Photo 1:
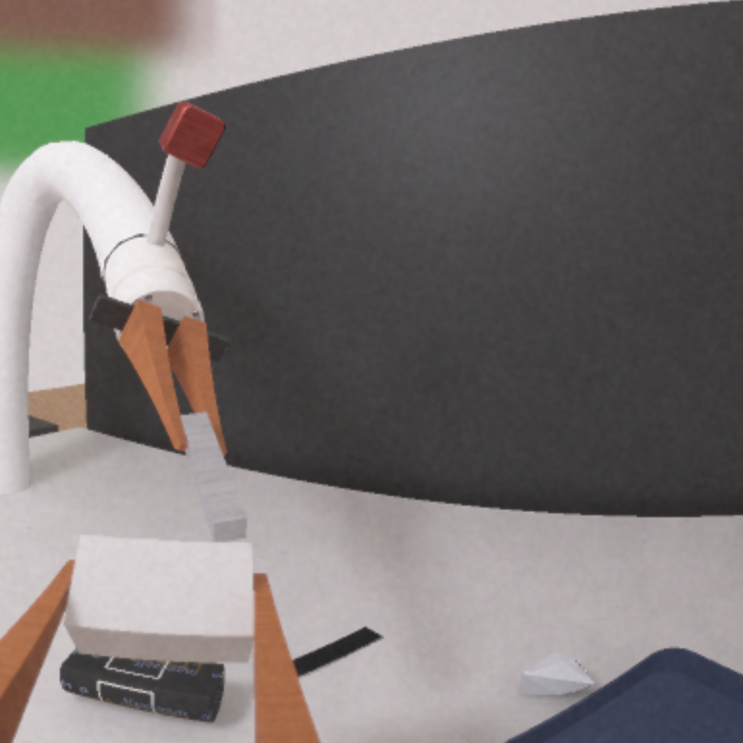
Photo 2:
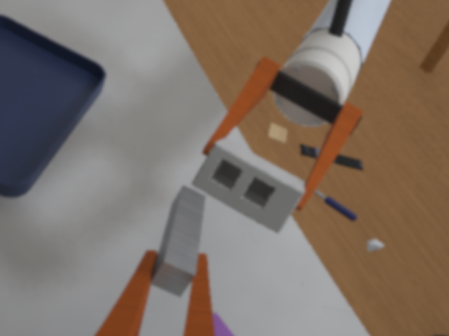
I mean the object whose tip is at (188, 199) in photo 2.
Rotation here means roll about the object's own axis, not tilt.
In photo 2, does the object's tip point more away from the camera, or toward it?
Away
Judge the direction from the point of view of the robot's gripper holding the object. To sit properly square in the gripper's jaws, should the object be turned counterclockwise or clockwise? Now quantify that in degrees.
26.9° counterclockwise
